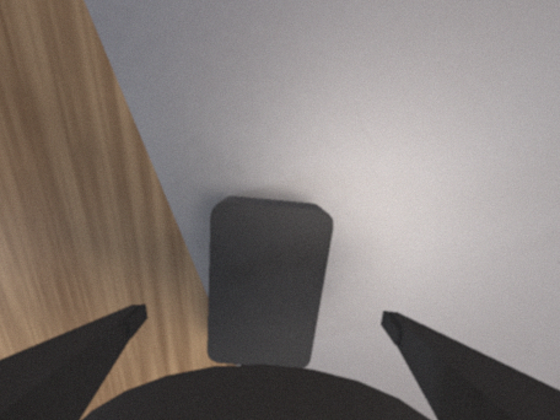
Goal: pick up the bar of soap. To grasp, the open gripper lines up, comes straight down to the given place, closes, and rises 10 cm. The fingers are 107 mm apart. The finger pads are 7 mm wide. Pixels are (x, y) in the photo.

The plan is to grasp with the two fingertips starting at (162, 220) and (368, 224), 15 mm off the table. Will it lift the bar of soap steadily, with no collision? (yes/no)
yes
